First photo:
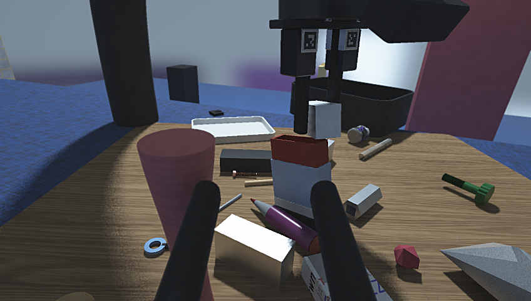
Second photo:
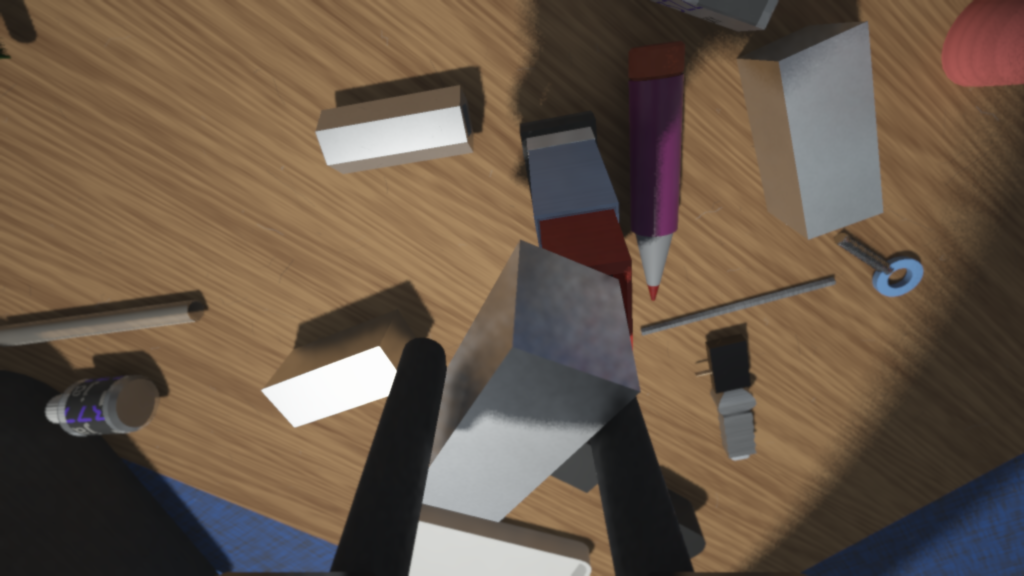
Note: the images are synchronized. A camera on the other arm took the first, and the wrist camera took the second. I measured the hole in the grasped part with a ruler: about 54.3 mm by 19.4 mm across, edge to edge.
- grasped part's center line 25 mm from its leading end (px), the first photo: (316, 106)
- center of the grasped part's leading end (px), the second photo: (511, 344)
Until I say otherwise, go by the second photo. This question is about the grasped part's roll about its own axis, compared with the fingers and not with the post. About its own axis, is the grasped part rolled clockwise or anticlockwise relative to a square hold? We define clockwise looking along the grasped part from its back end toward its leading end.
clockwise
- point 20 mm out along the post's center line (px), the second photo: (609, 420)
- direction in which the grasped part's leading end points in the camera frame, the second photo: [0.05, -0.65, 0.76]
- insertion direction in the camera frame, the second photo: [-0.01, -0.64, 0.77]
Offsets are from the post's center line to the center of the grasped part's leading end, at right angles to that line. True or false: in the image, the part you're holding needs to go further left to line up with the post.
False
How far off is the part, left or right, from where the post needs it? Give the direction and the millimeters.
20.1 mm left
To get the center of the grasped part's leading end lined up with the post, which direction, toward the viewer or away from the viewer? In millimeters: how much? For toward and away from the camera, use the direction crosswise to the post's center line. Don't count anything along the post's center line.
away, 6.5 mm
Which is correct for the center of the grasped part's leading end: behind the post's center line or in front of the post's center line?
in front
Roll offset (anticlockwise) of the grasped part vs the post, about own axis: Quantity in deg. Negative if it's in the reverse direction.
-35
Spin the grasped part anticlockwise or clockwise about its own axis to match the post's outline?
anticlockwise
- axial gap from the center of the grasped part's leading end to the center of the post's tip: 1.6 mm
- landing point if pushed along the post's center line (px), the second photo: (511, 340)
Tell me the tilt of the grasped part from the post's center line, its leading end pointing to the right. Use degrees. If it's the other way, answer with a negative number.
3
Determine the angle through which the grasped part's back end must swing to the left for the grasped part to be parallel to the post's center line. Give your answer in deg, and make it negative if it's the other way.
-3
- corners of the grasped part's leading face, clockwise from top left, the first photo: (296, 129), (317, 127), (340, 137), (315, 139)
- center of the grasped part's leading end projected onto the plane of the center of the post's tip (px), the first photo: (316, 134)
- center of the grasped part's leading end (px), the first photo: (316, 133)
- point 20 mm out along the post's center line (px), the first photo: (295, 117)
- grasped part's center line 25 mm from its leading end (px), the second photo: (505, 438)
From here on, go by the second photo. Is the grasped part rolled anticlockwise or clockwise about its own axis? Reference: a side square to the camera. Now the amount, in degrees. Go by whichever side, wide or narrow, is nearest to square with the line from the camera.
clockwise, 22°
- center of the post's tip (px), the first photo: (297, 138)
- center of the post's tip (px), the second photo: (595, 350)
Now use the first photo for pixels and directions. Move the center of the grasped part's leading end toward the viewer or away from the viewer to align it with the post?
toward
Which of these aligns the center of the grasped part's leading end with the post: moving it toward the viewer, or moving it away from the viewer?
toward
